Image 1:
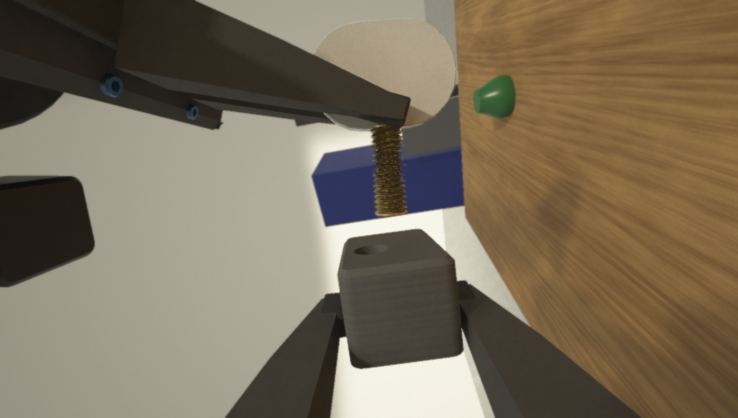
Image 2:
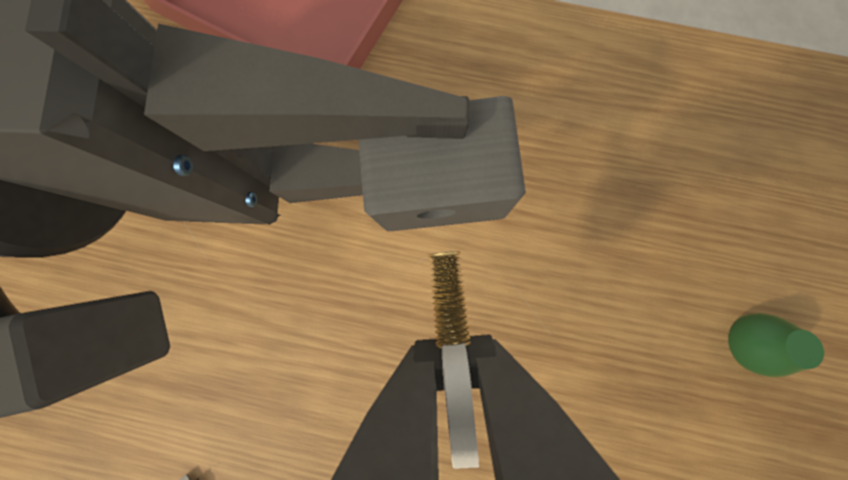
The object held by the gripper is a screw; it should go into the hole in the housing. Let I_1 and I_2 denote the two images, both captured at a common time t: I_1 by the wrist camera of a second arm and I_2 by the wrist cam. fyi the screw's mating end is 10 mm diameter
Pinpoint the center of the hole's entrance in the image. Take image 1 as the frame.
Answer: (371, 249)
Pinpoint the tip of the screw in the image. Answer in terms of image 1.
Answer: (391, 213)
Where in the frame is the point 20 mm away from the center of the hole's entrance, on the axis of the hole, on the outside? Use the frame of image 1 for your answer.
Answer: (362, 184)
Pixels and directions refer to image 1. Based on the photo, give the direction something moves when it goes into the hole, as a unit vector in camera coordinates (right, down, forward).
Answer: [0.13, 0.98, 0.13]
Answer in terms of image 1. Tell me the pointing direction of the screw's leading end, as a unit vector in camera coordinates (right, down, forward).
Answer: [0.08, 0.99, 0.13]
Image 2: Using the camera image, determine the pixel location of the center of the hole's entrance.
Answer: (436, 214)
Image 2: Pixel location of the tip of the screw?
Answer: (444, 252)
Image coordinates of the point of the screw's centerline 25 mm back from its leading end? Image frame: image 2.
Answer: (453, 341)
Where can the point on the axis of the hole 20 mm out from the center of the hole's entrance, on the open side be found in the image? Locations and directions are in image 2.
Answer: (444, 288)
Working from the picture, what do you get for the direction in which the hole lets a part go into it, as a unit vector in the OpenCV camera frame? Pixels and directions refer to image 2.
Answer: [-0.10, -0.99, 0.14]
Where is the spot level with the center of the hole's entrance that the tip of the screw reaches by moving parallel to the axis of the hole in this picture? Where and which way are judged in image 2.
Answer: (440, 219)
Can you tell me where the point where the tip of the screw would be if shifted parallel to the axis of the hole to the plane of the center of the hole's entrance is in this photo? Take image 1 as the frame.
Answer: (395, 245)
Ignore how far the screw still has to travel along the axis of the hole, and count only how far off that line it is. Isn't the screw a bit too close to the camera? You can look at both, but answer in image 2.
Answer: No
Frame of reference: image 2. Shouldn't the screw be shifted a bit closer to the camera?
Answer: Yes
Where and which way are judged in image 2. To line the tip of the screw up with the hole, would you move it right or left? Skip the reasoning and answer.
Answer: left
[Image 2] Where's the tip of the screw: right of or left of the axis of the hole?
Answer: right
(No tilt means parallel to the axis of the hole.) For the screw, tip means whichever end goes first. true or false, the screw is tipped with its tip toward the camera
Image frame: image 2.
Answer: true
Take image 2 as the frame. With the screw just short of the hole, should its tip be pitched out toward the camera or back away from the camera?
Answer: Back away from the camera
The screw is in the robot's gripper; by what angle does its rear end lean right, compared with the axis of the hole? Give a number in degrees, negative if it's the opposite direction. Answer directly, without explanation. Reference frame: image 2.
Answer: 0
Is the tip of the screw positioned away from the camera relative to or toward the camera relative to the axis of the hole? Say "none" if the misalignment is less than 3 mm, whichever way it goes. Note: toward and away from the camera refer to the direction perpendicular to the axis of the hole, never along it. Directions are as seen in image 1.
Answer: none
